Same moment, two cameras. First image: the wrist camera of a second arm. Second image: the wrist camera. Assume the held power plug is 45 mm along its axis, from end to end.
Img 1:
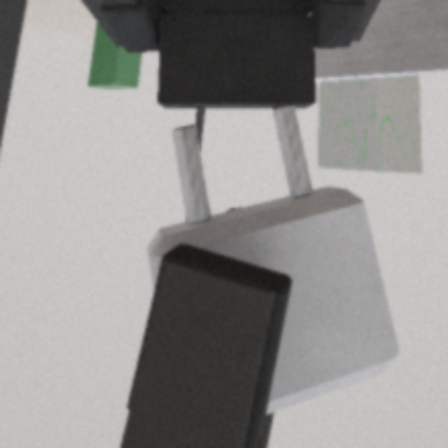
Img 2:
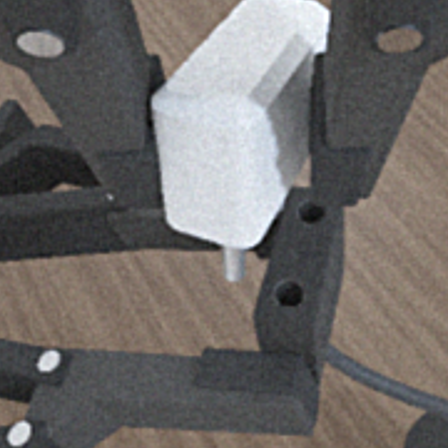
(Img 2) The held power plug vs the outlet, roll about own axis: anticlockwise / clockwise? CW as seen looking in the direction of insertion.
clockwise
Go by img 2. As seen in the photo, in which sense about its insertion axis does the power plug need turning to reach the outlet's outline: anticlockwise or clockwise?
anticlockwise
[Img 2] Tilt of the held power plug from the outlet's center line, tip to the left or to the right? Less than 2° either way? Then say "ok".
left
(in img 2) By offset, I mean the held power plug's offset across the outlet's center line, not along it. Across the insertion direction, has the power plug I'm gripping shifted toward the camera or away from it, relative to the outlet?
It has shifted away from the camera.
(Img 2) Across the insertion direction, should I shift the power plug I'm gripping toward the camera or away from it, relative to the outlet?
I should shift it toward the camera.
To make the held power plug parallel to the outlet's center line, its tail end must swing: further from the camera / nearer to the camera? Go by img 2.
nearer
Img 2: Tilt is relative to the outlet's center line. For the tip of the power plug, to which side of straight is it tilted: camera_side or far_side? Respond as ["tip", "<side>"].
["tip", "camera_side"]
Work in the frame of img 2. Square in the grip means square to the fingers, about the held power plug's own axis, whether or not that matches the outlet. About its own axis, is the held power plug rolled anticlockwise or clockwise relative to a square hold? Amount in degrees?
23.4° clockwise
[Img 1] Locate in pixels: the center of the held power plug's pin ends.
(234, 115)
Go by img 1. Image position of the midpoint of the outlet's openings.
(236, 106)
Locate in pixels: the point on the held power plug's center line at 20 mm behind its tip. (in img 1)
(256, 229)
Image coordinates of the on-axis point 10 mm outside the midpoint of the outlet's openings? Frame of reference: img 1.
(236, 158)
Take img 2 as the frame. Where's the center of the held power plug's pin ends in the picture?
(254, 239)
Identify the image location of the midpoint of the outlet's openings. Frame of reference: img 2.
(300, 250)
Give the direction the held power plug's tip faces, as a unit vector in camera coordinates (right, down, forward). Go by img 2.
[0.00, 0.79, 0.61]
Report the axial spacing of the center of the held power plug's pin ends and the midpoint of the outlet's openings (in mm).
2.4
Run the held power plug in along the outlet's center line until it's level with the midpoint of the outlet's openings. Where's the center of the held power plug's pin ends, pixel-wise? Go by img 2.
(255, 245)
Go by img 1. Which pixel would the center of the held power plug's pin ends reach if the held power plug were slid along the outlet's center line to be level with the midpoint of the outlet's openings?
(234, 102)
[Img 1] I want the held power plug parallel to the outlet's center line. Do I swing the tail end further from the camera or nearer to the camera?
nearer
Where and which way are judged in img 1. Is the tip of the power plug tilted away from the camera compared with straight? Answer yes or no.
no
